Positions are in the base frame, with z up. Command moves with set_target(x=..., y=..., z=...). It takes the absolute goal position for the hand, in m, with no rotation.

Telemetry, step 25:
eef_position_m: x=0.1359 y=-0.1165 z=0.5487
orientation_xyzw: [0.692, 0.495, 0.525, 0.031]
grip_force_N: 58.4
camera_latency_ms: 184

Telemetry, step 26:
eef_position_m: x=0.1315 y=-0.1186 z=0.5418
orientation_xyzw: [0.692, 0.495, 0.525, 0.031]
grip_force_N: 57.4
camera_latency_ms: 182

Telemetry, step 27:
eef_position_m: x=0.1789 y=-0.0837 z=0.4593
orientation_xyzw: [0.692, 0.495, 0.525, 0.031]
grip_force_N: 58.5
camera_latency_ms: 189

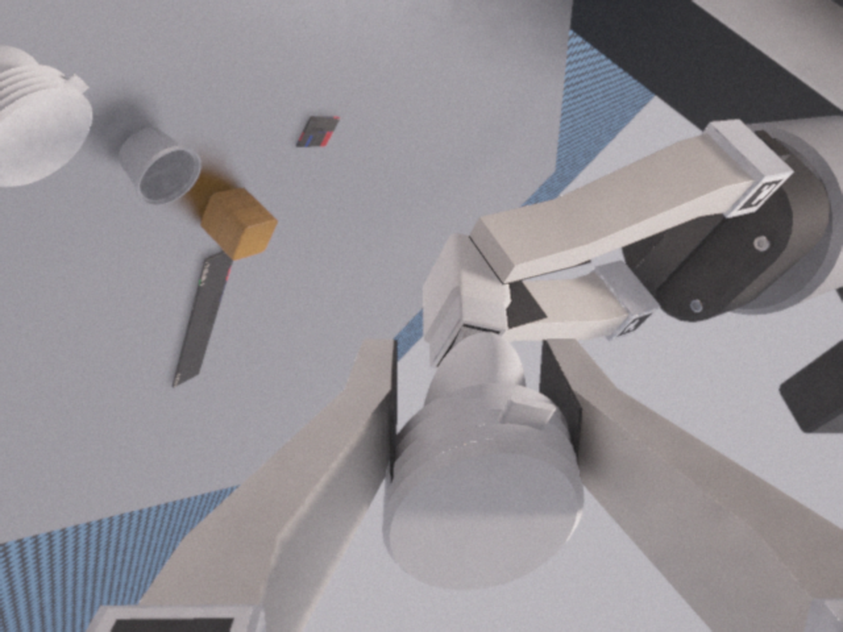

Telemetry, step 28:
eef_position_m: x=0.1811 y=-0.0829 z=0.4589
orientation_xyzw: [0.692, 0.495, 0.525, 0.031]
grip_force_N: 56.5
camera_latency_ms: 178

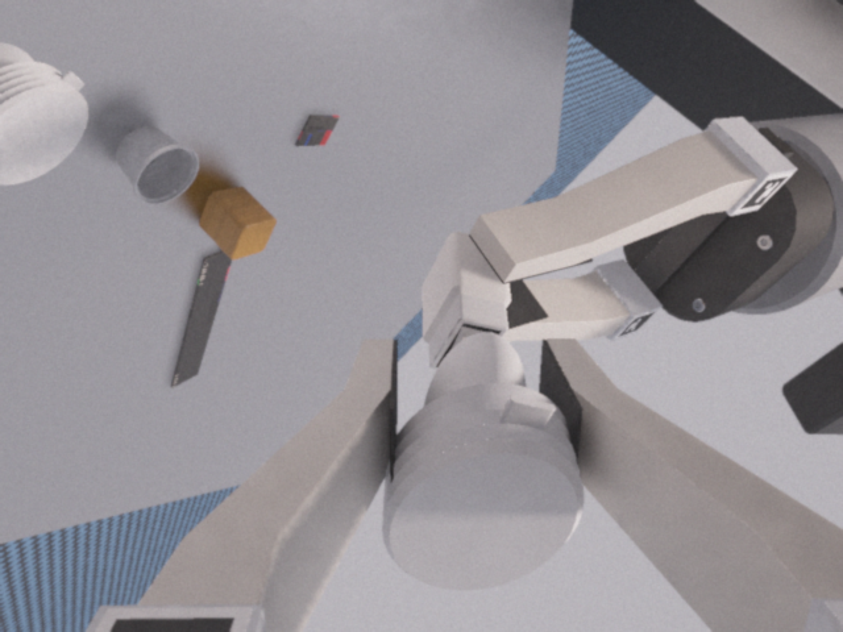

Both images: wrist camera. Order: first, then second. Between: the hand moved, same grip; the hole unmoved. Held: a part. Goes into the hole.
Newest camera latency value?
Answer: 178 ms
